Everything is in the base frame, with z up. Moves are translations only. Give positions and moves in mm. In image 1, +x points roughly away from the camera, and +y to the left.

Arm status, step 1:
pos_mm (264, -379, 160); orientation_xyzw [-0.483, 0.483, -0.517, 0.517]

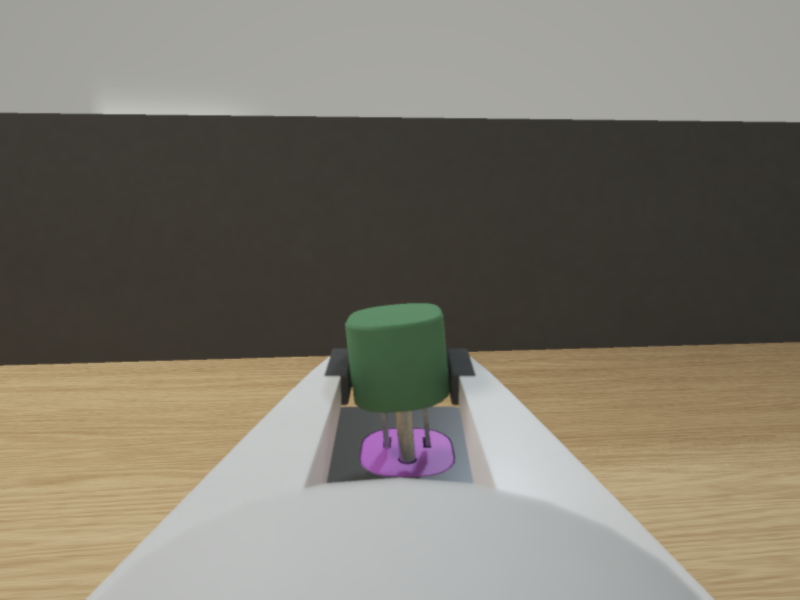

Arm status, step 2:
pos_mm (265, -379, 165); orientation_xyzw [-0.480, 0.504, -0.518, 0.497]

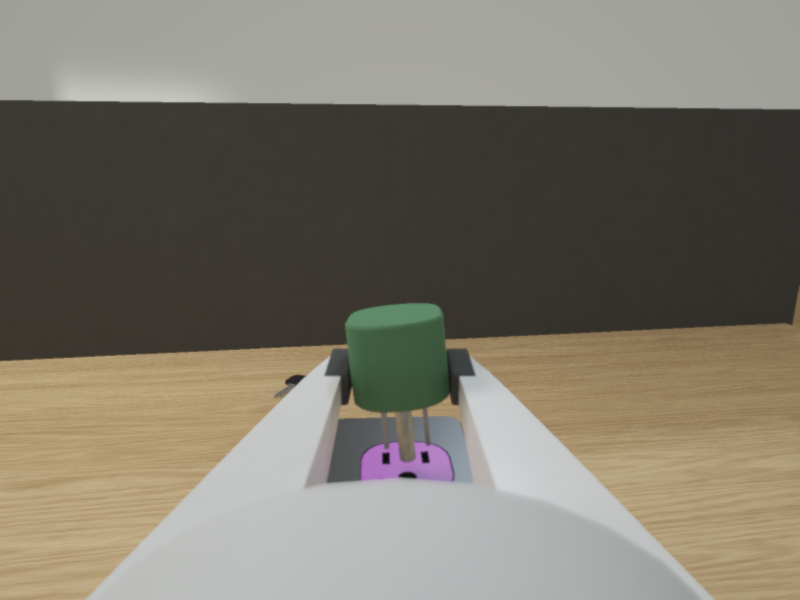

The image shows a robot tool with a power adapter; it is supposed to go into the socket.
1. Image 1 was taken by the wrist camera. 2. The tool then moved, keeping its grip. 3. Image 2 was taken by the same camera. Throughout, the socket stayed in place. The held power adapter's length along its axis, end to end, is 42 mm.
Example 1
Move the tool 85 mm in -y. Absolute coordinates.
(265, -464, 165)

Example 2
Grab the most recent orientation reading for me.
[-0.480, 0.504, -0.518, 0.497]
